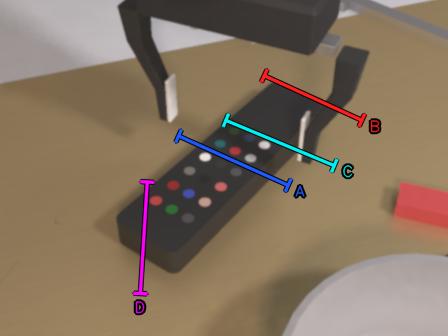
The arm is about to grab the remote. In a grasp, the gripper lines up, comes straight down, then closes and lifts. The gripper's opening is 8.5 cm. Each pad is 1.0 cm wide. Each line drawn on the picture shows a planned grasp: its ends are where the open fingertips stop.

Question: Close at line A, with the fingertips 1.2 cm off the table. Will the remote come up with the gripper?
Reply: Yes.
